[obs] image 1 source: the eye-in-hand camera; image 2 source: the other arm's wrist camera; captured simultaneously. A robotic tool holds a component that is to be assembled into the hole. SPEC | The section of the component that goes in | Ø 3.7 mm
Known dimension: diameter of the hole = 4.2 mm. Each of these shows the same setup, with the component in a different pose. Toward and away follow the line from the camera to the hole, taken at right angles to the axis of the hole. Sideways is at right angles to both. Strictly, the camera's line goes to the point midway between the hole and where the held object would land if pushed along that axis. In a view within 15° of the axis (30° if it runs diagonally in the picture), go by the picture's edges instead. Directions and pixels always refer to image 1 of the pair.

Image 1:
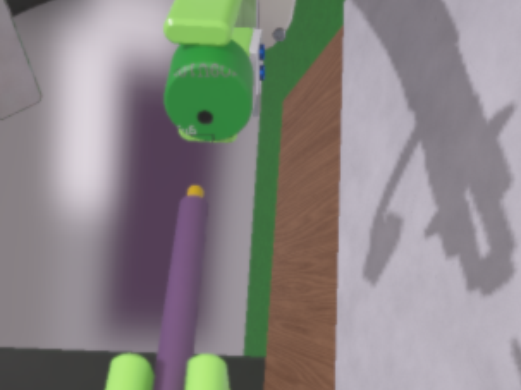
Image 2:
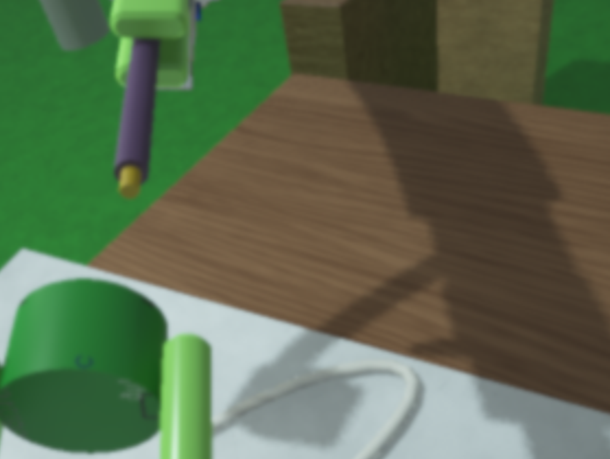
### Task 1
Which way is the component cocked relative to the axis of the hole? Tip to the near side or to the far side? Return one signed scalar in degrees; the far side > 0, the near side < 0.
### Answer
0
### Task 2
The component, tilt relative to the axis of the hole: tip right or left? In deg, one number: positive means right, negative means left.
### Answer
0
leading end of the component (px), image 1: (196, 191)

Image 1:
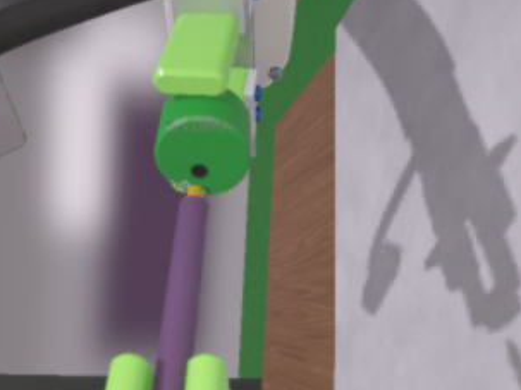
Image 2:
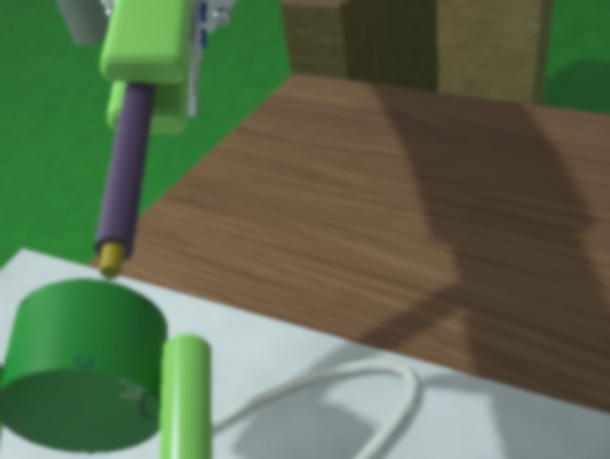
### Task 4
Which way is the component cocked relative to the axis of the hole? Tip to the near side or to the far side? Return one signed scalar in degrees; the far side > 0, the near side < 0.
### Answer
-2
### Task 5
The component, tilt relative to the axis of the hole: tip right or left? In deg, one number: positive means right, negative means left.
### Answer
1
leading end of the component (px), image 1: (196, 191)

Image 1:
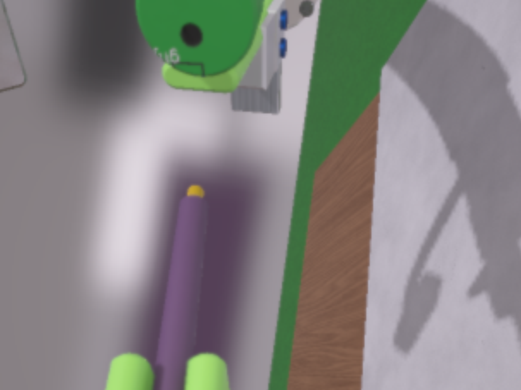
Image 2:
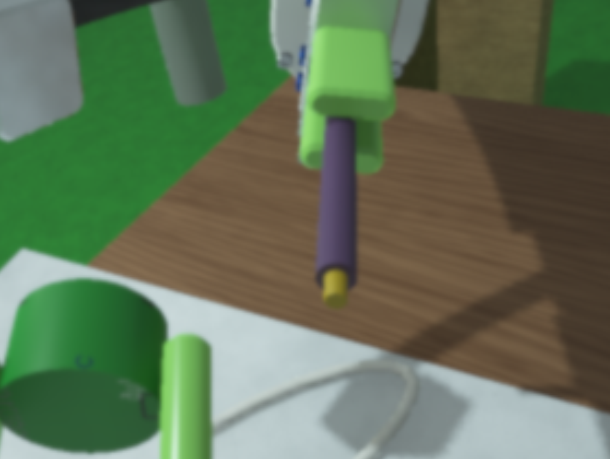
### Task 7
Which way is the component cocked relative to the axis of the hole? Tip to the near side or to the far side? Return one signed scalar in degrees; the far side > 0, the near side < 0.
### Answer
-7
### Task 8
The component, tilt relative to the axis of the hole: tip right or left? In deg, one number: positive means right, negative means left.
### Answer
-8
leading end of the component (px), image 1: (196, 191)

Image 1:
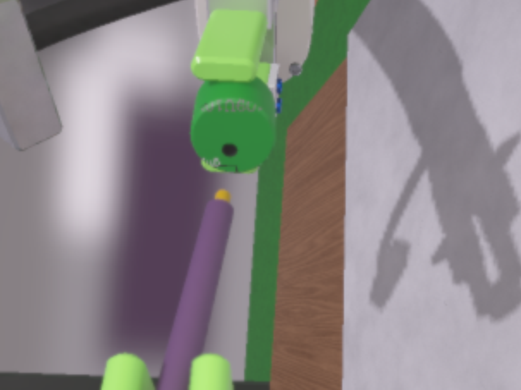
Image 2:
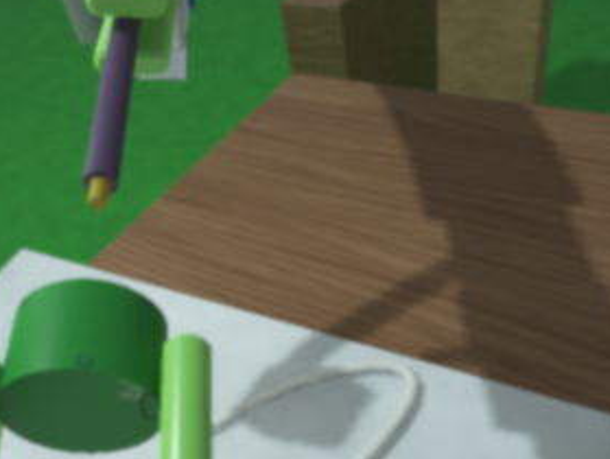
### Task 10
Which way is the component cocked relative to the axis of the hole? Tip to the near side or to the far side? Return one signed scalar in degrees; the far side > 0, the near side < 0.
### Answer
-2
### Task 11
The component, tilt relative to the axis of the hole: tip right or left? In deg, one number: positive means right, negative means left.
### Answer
6
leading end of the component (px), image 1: (223, 195)

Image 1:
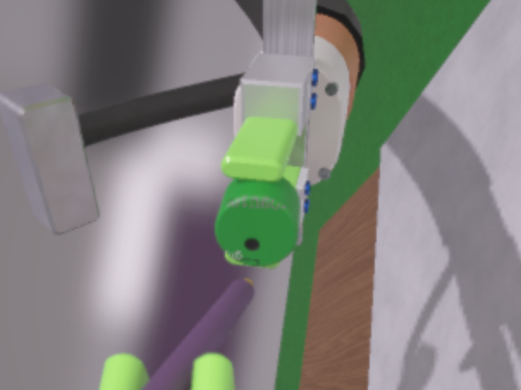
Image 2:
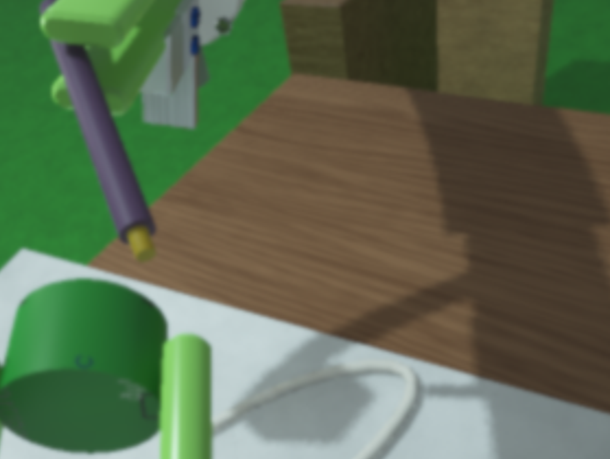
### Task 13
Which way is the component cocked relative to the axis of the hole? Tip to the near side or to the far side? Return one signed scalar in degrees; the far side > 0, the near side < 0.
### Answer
18
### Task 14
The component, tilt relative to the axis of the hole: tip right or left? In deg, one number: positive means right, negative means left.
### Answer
10
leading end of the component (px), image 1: (246, 285)
